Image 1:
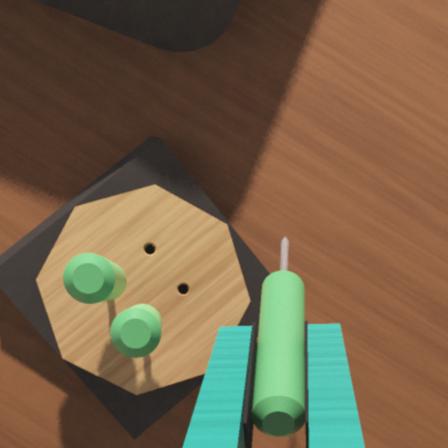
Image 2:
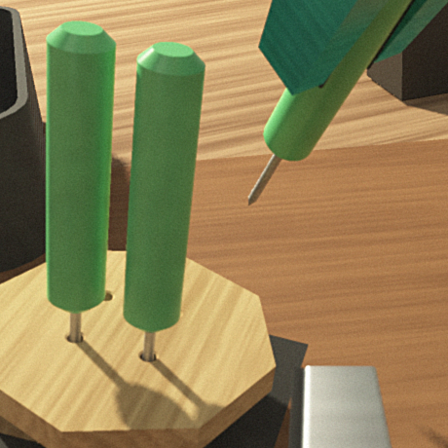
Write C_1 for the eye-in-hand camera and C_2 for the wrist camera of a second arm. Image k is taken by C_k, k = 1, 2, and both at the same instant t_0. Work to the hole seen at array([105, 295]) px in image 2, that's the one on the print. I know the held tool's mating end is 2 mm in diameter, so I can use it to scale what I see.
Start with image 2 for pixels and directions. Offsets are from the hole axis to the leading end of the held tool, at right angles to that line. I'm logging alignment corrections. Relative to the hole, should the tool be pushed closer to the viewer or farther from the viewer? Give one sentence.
It should be pushed closer to the viewer.
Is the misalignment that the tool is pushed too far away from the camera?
Yes
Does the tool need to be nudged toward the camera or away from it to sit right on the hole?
Toward it
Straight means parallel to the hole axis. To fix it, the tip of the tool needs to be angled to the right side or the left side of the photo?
It needs to be angled to the right side.
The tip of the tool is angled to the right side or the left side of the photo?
It is angled to the left side.
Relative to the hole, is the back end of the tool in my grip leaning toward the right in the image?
Yes
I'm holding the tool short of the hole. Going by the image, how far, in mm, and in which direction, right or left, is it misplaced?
27 mm, right
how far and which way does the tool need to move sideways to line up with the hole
27 mm left
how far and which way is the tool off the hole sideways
27 mm right
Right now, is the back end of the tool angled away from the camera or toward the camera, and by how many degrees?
Toward the camera, 30.5 degrees
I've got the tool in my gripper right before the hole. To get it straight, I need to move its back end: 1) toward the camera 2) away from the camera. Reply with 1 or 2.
2
